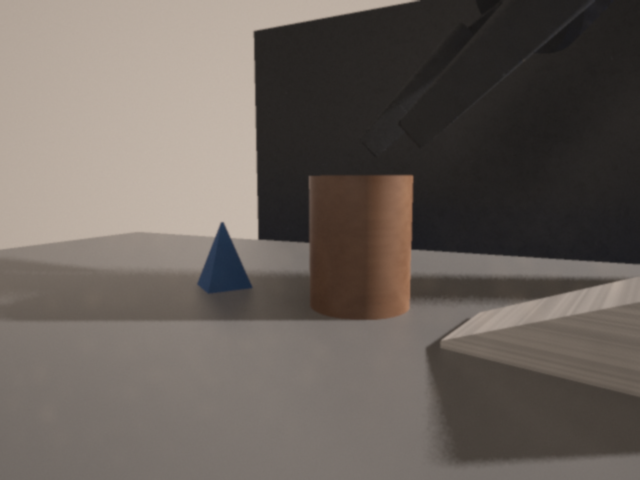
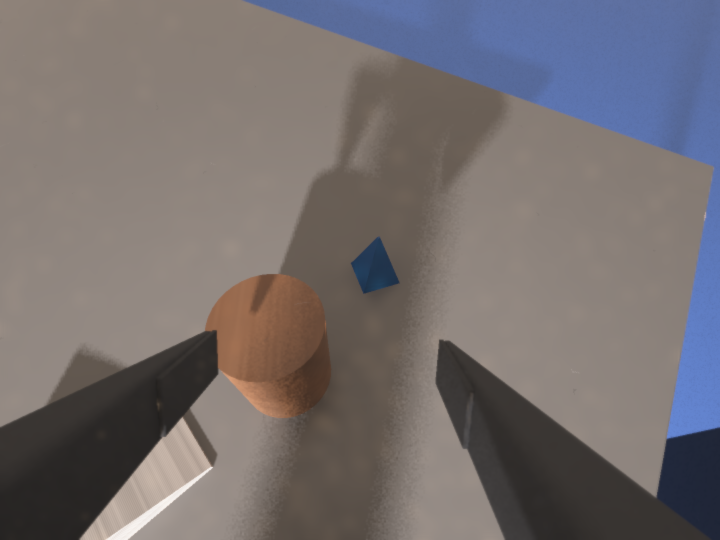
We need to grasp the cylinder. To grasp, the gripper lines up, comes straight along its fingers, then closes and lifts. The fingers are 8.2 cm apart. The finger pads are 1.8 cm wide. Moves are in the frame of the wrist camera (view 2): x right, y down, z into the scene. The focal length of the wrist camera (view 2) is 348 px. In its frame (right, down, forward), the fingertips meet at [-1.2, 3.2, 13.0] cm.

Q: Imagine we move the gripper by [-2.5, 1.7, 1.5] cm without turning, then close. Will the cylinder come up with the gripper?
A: No

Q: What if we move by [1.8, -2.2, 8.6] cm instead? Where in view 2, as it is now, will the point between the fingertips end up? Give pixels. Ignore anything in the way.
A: [370, 286]

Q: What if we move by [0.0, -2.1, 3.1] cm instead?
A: [333, 294]

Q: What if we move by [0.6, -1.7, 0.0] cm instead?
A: [343, 311]

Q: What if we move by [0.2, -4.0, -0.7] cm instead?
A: [330, 250]
